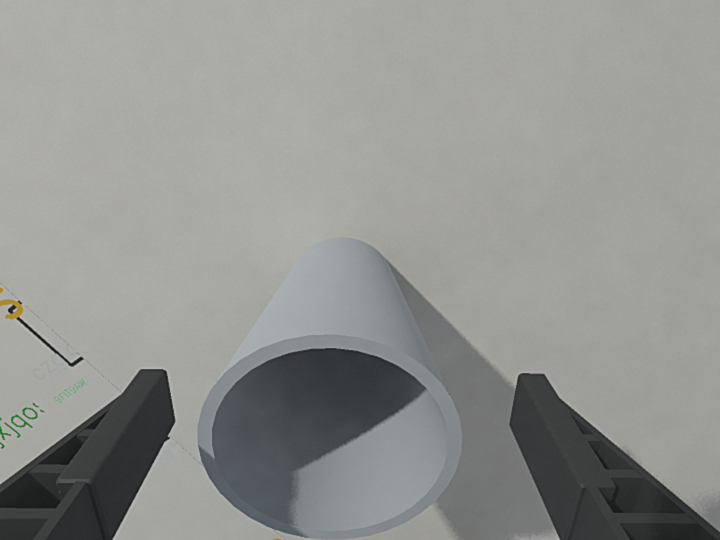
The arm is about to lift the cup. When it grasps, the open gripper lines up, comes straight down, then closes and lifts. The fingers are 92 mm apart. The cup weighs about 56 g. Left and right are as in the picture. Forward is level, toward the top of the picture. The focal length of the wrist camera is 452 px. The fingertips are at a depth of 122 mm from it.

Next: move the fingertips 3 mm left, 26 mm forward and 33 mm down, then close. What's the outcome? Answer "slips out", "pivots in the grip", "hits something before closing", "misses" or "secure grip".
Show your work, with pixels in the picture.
Open fingertips: [189, 260] and [482, 264]
Their height above the table: 51 mm
Way in: clear.
The fingers overlap it by 46 mm from their tips.
They meet a corner or a slope.
That's too steep for friction to hold.
Answer: slips out

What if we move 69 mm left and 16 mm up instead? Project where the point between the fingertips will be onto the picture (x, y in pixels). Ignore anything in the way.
[48, 443]

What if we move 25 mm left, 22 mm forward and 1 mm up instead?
[243, 327]
